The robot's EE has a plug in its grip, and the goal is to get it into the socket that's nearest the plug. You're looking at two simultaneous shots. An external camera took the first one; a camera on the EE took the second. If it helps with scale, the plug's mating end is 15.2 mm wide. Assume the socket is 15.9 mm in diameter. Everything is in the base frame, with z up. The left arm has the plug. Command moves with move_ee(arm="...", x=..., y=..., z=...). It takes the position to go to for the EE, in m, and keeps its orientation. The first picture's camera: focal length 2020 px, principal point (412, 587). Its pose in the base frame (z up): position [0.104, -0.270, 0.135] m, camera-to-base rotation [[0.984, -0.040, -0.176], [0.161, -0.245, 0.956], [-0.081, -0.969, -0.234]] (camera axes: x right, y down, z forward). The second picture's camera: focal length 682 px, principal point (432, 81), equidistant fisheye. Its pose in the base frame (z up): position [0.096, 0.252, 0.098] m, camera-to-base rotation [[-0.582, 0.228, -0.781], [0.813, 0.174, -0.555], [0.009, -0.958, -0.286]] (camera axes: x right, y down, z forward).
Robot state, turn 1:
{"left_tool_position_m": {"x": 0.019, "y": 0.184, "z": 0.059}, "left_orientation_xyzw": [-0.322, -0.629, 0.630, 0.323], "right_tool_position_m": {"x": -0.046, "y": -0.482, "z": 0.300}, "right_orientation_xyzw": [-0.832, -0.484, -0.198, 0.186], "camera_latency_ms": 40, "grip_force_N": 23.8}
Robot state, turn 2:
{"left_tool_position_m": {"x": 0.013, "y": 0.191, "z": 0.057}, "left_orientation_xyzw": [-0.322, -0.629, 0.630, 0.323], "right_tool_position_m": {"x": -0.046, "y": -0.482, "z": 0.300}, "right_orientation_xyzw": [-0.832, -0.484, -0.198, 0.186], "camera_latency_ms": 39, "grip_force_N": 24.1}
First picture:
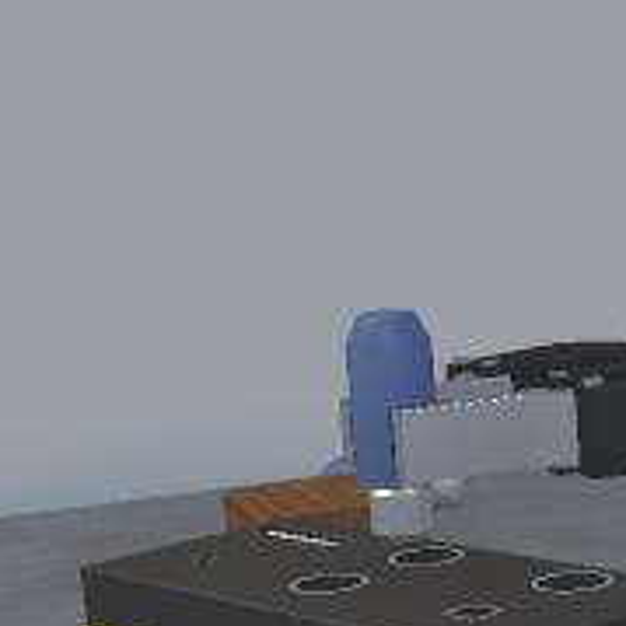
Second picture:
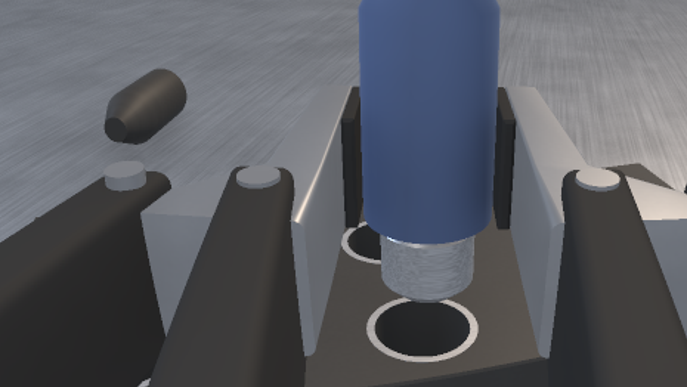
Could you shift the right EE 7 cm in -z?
move_ee(arm="right", x=-0.046, y=-0.482, z=0.230)
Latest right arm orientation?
[-0.832, -0.484, -0.198, 0.186]
